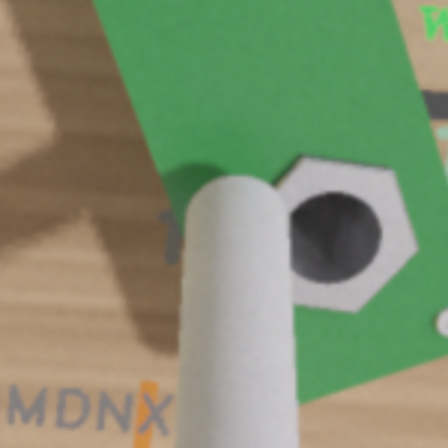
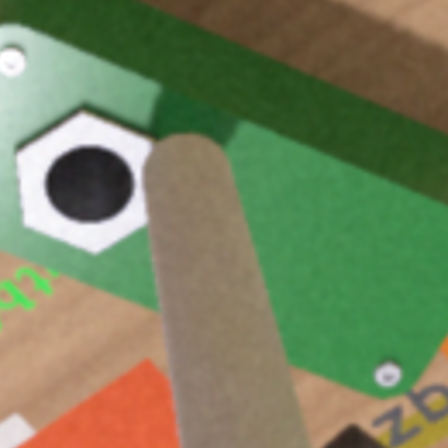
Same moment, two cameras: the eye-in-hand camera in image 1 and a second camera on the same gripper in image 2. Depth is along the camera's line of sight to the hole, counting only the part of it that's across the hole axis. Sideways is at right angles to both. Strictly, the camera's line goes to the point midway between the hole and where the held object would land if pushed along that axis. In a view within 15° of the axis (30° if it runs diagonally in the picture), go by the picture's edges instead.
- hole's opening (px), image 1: (330, 238)
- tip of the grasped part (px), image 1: (236, 220)
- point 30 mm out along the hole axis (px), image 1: (372, 341)
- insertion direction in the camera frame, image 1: [-0.01, -0.40, 0.92]
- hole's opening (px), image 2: (89, 184)
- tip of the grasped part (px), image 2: (185, 176)
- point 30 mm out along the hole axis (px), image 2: (90, 296)
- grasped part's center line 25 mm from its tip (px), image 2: (200, 245)
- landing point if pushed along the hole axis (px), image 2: (183, 152)
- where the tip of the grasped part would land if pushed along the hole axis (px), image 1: (230, 199)
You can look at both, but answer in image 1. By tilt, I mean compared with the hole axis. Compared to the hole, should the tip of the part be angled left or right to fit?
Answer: Left.
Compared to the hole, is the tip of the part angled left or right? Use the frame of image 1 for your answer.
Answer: Right.
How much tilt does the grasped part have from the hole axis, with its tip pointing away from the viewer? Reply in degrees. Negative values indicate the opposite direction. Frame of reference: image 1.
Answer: -3
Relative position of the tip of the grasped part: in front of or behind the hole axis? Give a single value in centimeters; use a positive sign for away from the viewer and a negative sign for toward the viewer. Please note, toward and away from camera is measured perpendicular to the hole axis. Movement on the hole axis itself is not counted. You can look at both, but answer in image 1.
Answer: -1.03
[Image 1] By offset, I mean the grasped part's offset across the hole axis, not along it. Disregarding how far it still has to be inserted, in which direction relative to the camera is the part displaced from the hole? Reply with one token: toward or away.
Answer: toward
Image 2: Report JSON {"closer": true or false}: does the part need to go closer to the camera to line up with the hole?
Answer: {"closer": false}
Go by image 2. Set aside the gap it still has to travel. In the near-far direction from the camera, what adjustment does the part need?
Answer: Move it farther from the camera.
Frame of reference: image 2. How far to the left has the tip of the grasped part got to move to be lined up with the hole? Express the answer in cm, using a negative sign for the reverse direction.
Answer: 1.43
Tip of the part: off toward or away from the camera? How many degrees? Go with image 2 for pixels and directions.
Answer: Away, 8°
